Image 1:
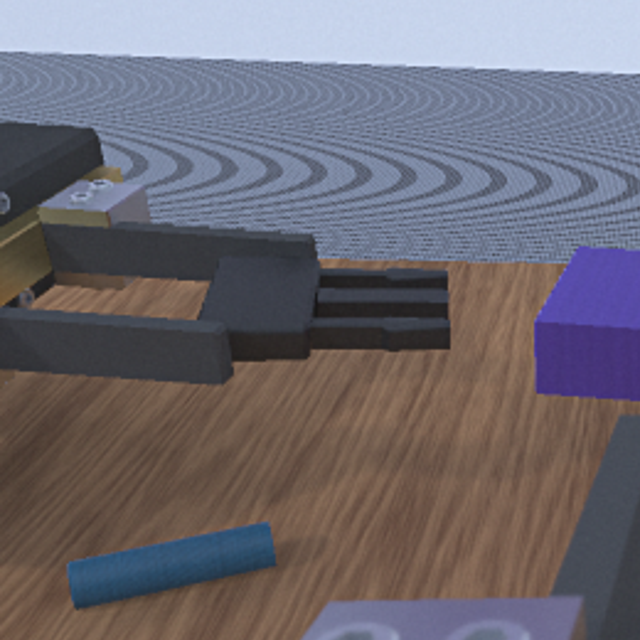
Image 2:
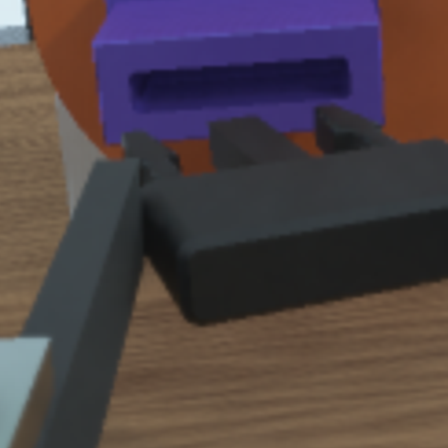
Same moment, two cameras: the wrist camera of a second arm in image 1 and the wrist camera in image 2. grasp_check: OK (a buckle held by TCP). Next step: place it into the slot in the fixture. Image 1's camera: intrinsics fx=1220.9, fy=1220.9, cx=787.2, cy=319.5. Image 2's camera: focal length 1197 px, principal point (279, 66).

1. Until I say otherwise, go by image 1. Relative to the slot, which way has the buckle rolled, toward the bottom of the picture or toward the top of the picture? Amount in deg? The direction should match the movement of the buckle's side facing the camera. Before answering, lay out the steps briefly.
Across its leading end, its midline runs from (449, 319) to (449, 296)
Matched to the slot, that would run from (449, 320) to (449, 295)
So it's rolled about 1° toward the bottom of the picture
So: 1° down

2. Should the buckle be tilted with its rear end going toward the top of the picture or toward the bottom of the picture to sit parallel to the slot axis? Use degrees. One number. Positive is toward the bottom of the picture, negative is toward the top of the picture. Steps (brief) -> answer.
Leading end at (449, 308)
50 mm back along its center line: (211, 306)
If it were straight, that would be at (234, 292)
The difference has a component of 14.6 px toward the bottom of the picture
At about 4.46 px/mm, that's 14.6 / 4.46 = 3.3 mm
Its rear end leans asin(3.3 / 50) = 4° that way, so its leading end points toward the top of the picture
So: -4

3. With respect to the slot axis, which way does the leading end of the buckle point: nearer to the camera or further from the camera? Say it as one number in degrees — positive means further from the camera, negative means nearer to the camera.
18

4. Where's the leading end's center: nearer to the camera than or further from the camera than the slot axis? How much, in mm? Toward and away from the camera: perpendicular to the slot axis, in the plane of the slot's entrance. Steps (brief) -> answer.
Image 1: leading end at (449, 308), slot at (557, 315)
Image 2: leading end at (232, 138), slot at (239, 85)
Let g be the gap along the axis, d the offset away from image 1's camera, and s the offset downward in image 1
s ≈ 0.1 mm
In image 1 it looks 24.5 mm out along the axis: 0.98 g - 0.21 d = 24.5
In image 2 it looks -0.1 mm across the axis (right is positive): -0.81 d + 0.58 s = -0.1
Solving: g = 25.0 mm, d = 0.2 mm
So: 0.2 mm further

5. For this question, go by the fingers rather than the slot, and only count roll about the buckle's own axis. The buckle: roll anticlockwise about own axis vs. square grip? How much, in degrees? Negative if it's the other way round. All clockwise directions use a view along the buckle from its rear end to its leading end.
3

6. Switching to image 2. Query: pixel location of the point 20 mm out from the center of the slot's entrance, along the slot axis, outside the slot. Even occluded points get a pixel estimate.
(235, 125)

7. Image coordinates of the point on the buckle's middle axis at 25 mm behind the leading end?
(288, 186)

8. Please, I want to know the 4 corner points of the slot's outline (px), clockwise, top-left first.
(127, 72), (348, 56), (351, 98), (132, 114)

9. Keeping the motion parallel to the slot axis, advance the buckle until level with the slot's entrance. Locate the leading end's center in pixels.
(238, 86)

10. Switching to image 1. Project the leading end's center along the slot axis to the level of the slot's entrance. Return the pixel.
(557, 315)

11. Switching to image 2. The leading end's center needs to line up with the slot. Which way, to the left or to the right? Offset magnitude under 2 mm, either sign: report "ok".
ok

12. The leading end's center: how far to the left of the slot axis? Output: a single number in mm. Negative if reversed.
0.1
